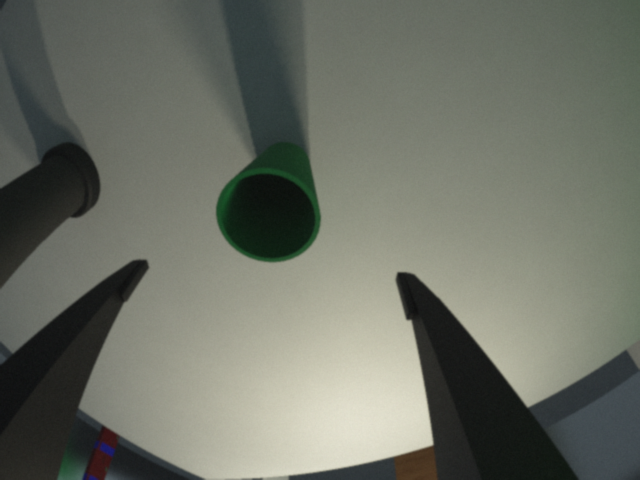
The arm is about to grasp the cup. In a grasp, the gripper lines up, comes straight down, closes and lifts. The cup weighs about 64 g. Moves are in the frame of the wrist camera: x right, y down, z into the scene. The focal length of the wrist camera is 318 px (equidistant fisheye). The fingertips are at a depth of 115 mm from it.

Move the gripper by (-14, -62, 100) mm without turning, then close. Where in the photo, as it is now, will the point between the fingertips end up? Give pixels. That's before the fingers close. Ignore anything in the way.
(270, 166)

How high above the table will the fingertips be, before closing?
76 mm

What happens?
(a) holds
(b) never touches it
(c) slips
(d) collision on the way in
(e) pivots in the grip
c
